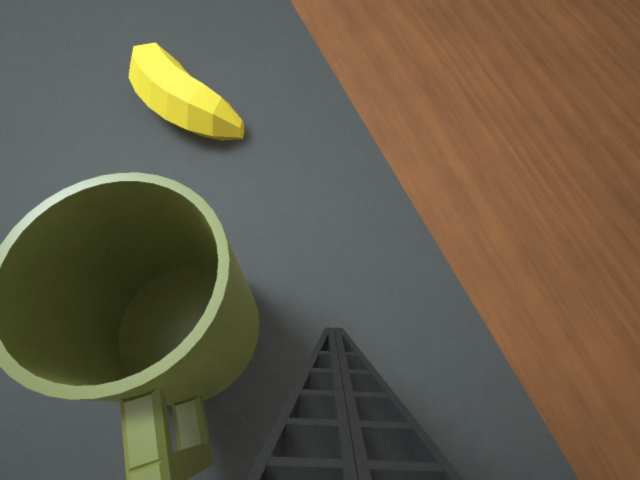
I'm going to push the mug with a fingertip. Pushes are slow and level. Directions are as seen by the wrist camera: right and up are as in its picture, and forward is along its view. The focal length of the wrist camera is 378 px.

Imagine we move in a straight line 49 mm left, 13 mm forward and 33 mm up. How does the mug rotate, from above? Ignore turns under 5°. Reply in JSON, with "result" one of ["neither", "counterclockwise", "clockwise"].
{"result": "counterclockwise"}
